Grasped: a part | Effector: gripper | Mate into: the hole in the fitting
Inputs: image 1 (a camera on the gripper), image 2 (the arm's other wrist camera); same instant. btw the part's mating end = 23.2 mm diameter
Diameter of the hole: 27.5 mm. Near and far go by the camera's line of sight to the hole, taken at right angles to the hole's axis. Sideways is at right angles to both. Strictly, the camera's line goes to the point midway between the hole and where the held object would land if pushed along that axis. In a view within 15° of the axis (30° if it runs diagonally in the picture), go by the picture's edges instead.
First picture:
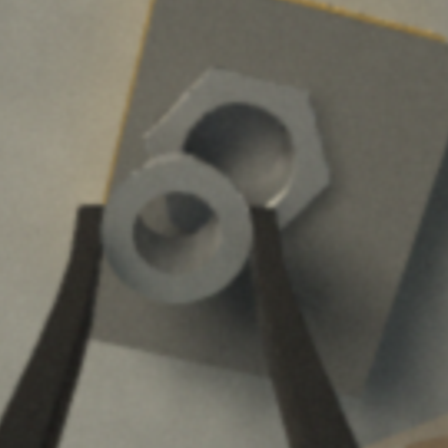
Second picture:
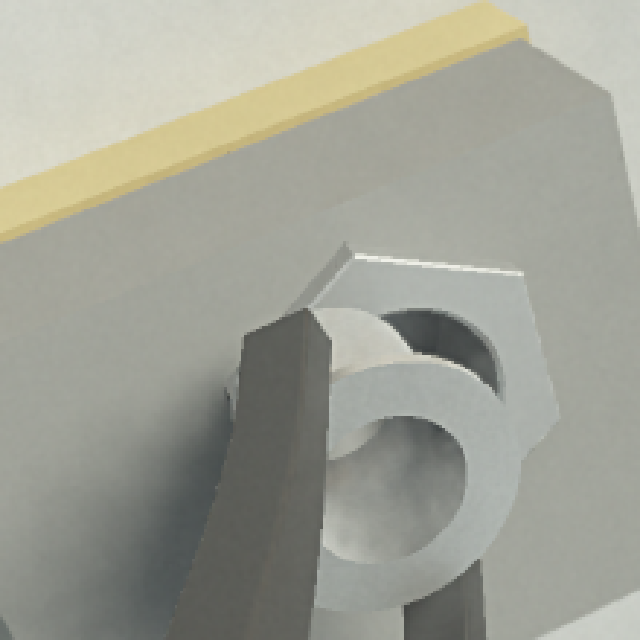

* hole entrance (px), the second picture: (404, 409)
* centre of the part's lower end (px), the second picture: (324, 395)
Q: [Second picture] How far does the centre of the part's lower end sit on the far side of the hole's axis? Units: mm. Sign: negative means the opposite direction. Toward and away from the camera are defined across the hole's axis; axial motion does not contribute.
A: -15.3
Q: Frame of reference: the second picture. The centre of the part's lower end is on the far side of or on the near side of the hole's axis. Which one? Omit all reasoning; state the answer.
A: near side
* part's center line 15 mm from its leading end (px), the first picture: (176, 221)
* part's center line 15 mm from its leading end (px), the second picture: (364, 455)
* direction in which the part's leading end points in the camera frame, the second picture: [-0.36, -0.43, 0.83]
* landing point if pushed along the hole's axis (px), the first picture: (176, 188)
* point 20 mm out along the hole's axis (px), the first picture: (244, 182)
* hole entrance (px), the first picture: (238, 160)
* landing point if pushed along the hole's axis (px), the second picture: (300, 360)
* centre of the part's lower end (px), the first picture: (176, 200)
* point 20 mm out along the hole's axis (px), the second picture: (460, 483)
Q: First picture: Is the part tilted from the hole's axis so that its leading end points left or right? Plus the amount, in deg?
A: 0.7 deg left
